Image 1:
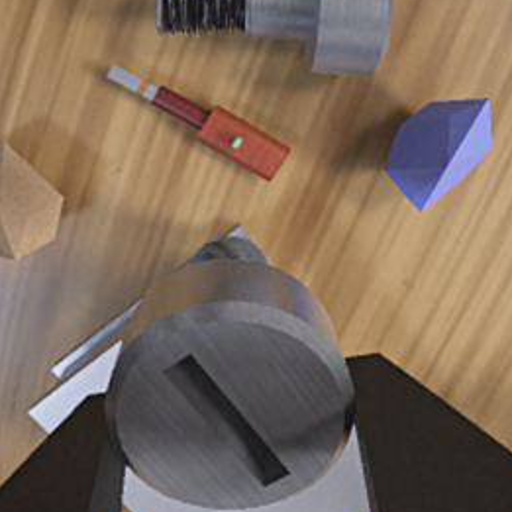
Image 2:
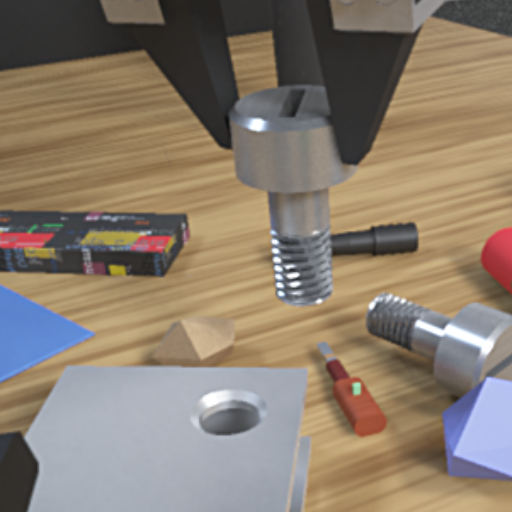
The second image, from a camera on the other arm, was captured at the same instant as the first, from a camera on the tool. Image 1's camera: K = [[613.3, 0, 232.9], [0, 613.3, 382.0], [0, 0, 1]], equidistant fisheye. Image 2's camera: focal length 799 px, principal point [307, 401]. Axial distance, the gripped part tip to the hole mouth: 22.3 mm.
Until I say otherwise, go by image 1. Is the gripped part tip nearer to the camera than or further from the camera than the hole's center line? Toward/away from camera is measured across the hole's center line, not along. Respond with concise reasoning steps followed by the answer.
Image 1: tip at [229, 273], hole at [230, 365]
Image 2: tip at [304, 293], hole at [228, 411]
Let g be the gap along the axis, d the offset away from image 1's camera, and s the offset to the right in image 1
s ≈ -0.9 mm
In image 1 it looks -17.7 mm out along the axis: 0.46 g + 0.89 d + 0.01 s = -17.7
In image 2 it looks 29.7 mm out along the axis: 0.81 g - 0.35 d - 0.46 s = 29.7
Solving: g = 22.5 mm, d = -31.5 mm
Final answer: nearer
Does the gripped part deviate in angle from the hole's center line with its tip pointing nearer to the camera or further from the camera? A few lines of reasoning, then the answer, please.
Tip at [229, 273]
50 mm back along its center line: [230, 420]
If it were straight, that would be at [223, 409]
The difference has a component of 10.9 px further from the camera
At about 7.15 px/mm, that's 10.9 / 7.15 = 1.5 mm
Its tail end leans asin(1.5 / 50) = 2° that way, so its tip points nearer to the camera
Final answer: nearer
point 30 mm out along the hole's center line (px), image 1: [228, 433]
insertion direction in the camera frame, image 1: [0.01, -0.48, 0.88]
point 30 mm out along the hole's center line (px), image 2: [216, 313]
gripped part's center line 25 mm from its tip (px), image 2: [299, 207]
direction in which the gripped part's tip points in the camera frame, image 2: [0.05, 0.79, 0.61]
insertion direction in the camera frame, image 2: [0.04, 0.81, 0.58]
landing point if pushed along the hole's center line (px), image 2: [307, 361]
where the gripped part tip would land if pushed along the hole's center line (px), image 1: [231, 242]
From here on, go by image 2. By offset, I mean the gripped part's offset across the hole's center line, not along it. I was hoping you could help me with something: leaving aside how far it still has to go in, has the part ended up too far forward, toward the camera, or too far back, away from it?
back
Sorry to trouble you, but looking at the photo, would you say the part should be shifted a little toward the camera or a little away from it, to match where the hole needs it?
toward
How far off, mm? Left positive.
-23.1 mm
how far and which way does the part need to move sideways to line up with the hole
23.1 mm left
